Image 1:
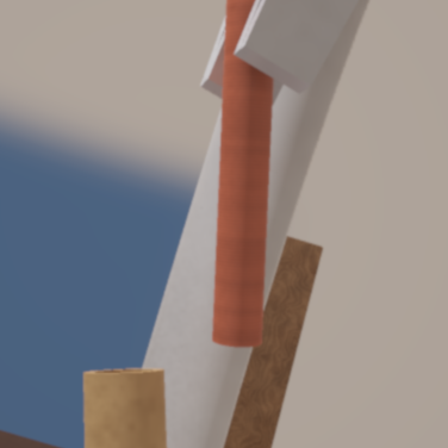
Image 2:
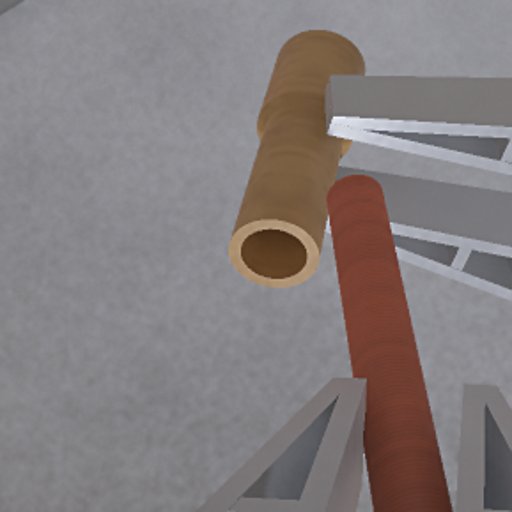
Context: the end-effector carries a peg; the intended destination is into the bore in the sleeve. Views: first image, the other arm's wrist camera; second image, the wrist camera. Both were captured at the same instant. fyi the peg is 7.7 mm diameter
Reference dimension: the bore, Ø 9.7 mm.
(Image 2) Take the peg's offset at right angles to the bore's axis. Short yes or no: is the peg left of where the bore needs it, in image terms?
No
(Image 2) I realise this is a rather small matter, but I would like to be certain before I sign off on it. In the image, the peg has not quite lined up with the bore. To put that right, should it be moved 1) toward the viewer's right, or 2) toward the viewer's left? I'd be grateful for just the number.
2
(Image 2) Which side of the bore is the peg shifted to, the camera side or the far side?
The camera side, 17.0 mm.
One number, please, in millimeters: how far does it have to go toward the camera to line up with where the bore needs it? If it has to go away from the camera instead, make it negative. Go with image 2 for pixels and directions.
-17.0 mm
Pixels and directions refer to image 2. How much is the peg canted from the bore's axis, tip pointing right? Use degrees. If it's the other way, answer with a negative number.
-13
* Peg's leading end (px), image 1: (236, 341)
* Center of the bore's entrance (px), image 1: (123, 371)
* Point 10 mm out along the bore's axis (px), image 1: (122, 309)
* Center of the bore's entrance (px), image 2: (274, 254)
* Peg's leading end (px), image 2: (354, 197)
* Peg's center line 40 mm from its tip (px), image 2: (400, 441)
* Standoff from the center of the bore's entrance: 0.0042 m
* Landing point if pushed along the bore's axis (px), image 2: (358, 177)
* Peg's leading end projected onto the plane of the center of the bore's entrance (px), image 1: (238, 368)
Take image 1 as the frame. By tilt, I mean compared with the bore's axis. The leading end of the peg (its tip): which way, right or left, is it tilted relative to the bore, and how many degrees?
Left, 5°
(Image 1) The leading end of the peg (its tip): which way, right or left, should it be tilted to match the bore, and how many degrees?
Right, 5°
